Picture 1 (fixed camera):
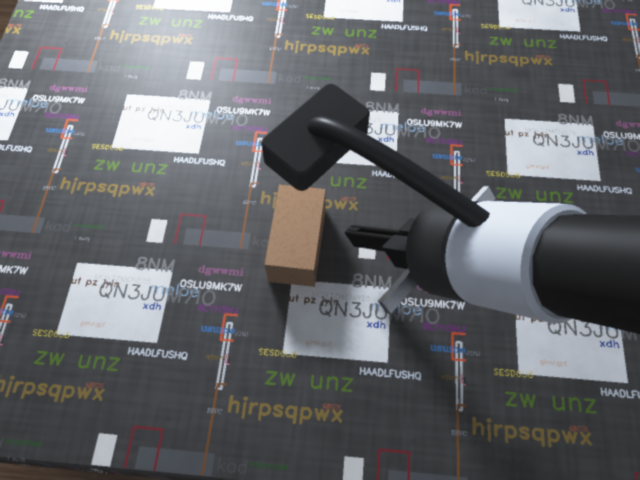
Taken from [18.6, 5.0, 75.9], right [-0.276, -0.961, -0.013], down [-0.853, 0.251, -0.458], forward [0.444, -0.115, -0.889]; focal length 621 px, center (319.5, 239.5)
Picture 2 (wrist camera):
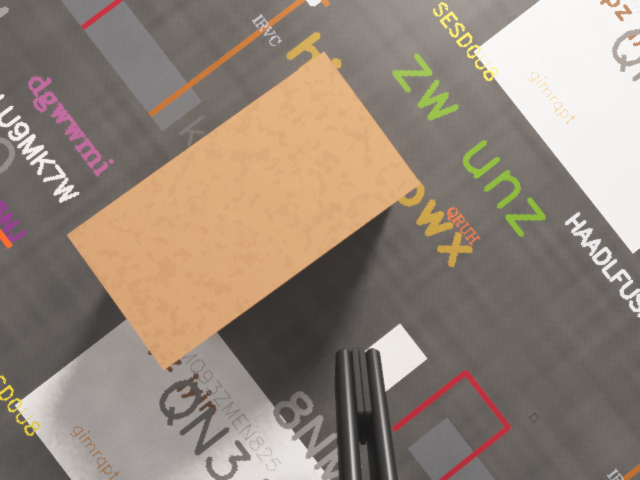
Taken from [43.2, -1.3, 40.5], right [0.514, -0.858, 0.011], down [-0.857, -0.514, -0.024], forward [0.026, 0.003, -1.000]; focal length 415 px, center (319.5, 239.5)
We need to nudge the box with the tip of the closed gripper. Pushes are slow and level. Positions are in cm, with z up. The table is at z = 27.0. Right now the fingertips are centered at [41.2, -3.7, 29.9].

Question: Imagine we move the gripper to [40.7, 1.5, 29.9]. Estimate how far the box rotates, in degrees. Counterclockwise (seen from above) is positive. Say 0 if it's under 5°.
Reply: -31

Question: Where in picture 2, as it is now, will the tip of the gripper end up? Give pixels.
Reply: [171, 276]

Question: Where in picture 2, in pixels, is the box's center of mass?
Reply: [255, 215]
